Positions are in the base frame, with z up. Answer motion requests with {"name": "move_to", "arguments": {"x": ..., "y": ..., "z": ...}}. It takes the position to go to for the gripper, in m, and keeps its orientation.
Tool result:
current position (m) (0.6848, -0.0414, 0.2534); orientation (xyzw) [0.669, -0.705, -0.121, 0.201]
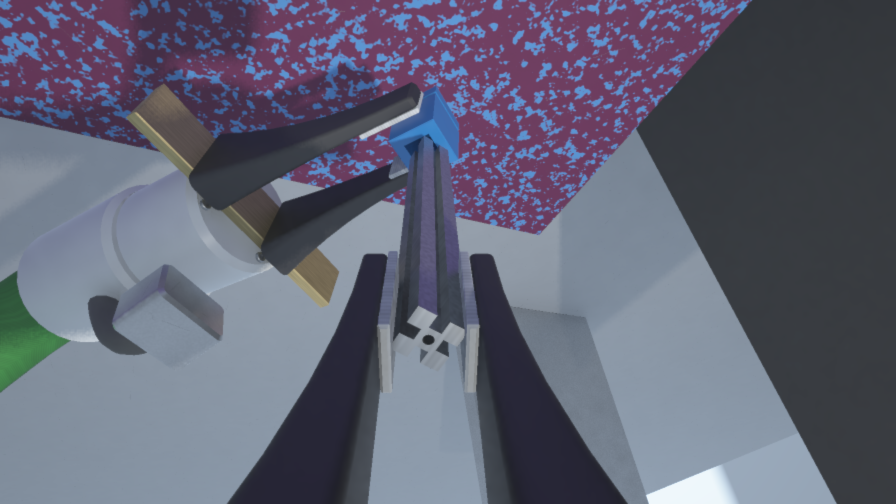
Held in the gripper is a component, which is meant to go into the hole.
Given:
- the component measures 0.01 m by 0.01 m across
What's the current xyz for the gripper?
(0.6848, -0.0414, 0.2534)

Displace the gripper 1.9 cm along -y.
{"name": "move_to", "arguments": {"x": 0.6848, "y": -0.0604, "z": 0.2534}}
